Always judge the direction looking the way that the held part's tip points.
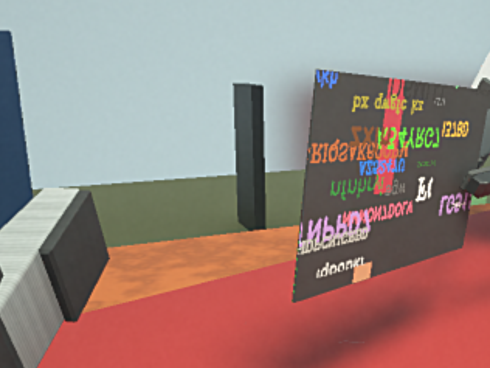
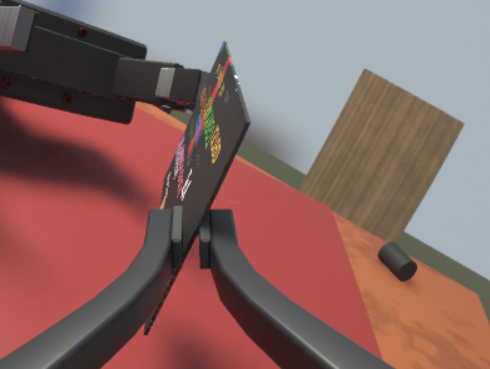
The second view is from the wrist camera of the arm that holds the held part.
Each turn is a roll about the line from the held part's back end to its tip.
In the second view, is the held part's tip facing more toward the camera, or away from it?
Away
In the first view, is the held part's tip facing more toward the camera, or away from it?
Toward
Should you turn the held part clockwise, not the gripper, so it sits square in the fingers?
No
